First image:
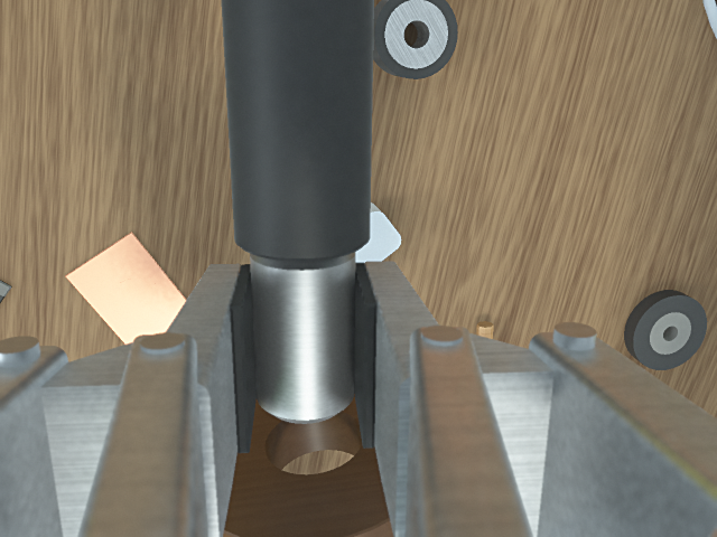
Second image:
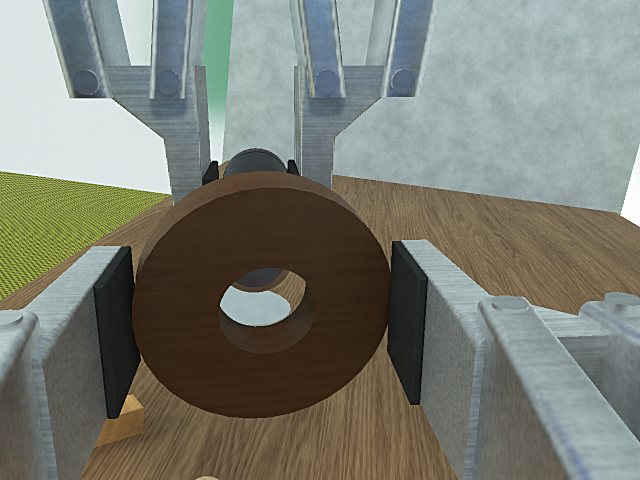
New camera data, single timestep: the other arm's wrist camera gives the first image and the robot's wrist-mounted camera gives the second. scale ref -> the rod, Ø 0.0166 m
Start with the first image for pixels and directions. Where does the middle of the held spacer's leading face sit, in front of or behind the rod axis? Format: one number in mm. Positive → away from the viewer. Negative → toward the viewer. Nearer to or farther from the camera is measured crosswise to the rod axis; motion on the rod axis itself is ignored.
2.4
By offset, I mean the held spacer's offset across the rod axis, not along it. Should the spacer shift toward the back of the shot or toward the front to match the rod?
Toward the front
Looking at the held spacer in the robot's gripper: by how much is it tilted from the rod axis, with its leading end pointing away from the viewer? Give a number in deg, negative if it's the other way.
-5
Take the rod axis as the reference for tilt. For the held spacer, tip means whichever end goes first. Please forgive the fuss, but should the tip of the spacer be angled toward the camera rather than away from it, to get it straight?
No
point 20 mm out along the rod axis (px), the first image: (307, 499)
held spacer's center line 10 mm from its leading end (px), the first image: (321, 482)
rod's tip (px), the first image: (305, 403)
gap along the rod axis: 9.0 mm
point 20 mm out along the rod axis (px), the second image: (253, 299)
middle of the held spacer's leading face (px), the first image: (314, 439)
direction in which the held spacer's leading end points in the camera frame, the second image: [-0.21, -0.38, 0.90]
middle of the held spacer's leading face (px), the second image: (261, 287)
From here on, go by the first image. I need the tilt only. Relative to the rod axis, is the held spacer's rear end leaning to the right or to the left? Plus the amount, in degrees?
7° right
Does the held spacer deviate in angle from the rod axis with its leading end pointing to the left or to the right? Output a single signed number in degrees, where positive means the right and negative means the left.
-7
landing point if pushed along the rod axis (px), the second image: (261, 270)
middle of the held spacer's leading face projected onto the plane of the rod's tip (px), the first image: (313, 395)
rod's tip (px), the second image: (254, 260)
